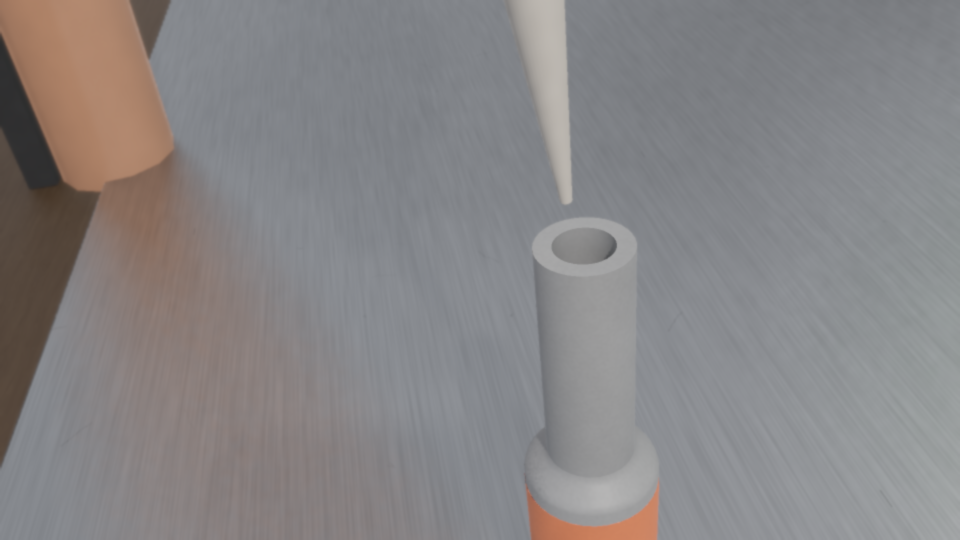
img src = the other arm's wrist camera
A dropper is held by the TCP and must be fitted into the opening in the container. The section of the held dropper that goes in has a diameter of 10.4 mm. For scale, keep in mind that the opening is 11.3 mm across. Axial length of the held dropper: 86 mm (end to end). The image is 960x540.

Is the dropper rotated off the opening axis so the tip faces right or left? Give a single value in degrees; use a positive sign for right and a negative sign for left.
5
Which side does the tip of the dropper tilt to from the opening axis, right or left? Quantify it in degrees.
right, 5°
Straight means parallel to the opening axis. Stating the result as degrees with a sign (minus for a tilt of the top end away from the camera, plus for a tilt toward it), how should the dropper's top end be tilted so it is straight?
-8°
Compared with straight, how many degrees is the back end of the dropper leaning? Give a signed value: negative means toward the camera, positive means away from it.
-8°
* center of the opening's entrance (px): (584, 245)
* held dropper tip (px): (566, 200)
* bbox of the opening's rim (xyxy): [551, 227, 617, 264]
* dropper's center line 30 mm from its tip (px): (540, 40)
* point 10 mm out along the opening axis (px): (582, 195)
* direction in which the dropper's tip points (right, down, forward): [0.19, 0.71, 0.67]
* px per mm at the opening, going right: 5.8
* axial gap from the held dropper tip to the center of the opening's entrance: 9 mm
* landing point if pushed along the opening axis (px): (568, 244)
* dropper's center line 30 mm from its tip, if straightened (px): (558, 26)
